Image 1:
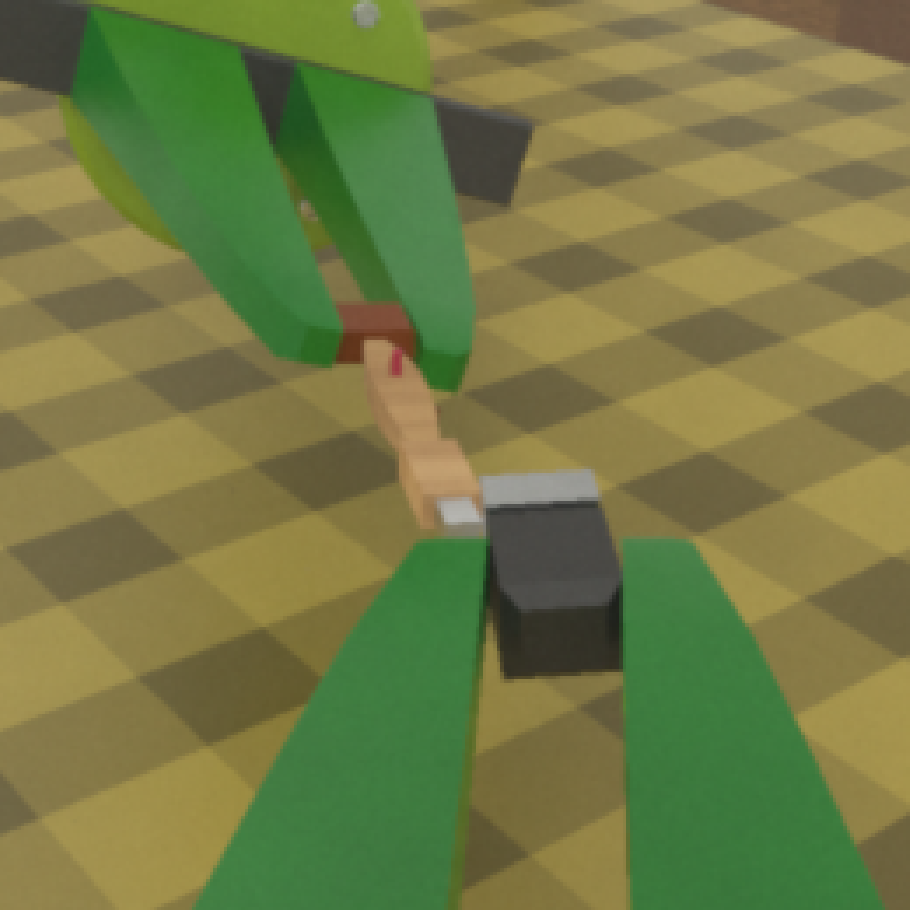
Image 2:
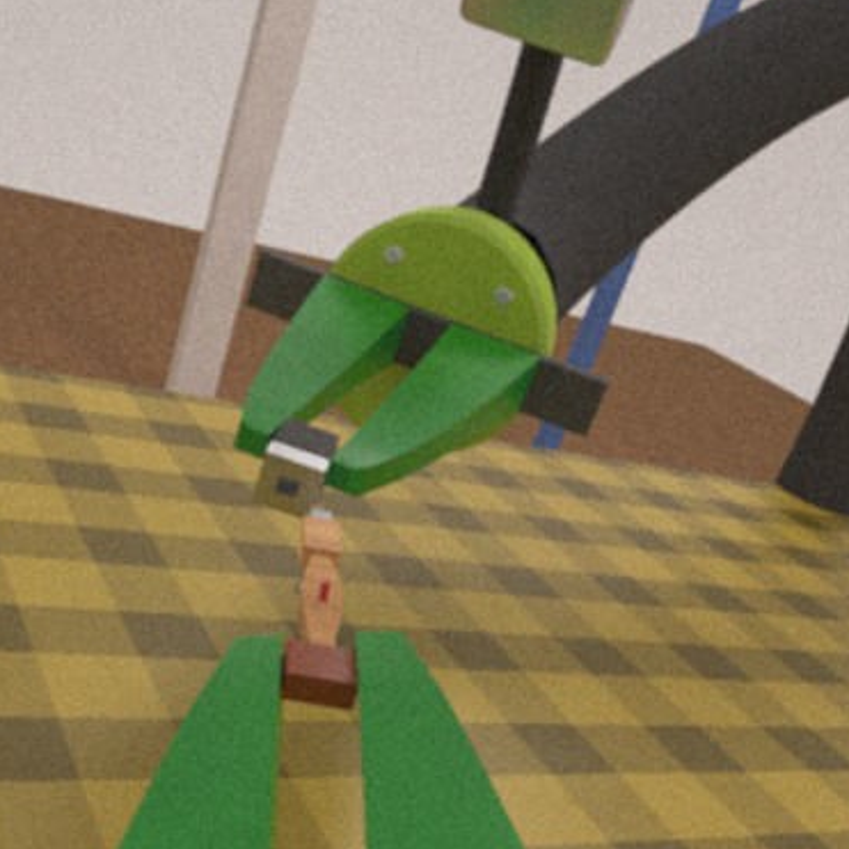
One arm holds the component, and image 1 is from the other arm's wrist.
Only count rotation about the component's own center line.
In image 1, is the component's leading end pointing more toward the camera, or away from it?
toward

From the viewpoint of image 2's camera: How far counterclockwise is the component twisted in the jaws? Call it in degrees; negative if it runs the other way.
-14
